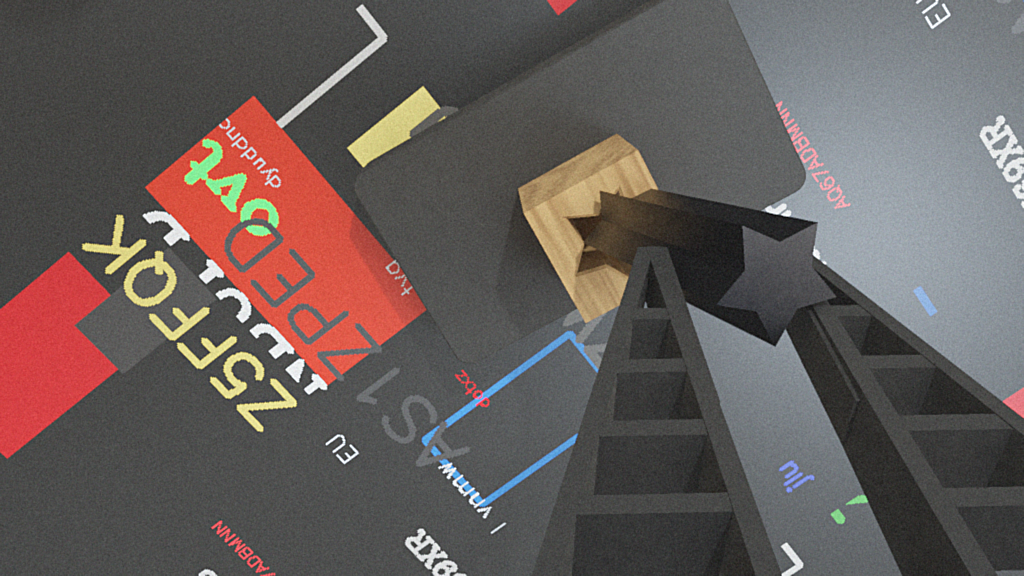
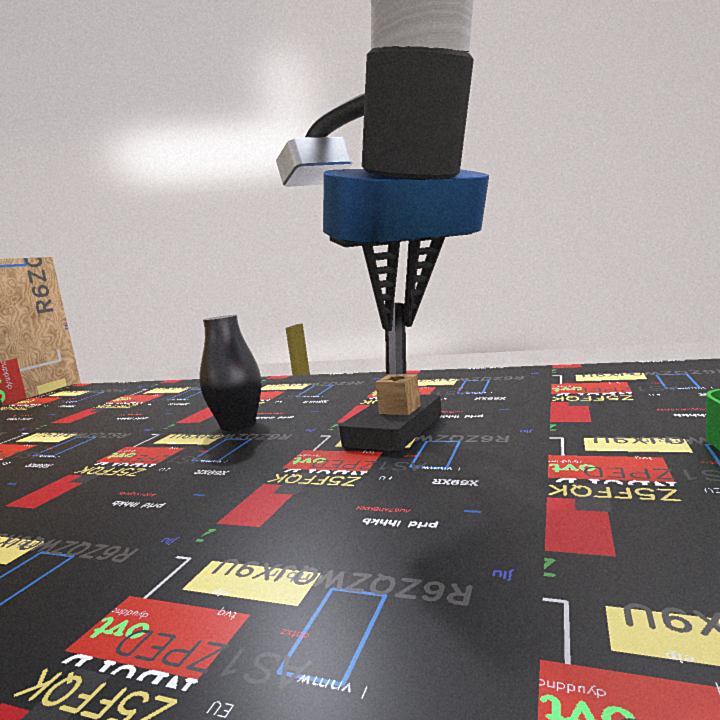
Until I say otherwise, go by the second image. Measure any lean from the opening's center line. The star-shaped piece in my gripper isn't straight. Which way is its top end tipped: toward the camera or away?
Away from the camera.

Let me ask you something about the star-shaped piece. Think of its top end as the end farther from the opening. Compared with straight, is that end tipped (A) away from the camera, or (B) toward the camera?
A

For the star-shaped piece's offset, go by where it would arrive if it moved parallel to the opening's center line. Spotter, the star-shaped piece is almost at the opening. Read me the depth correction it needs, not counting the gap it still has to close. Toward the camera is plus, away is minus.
+3.8 mm

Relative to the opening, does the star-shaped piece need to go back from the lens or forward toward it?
Forward toward the lens, 3.8 mm.

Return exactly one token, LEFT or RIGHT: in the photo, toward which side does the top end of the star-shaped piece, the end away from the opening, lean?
RIGHT

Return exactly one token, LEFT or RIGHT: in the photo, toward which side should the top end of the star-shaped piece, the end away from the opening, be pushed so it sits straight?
LEFT
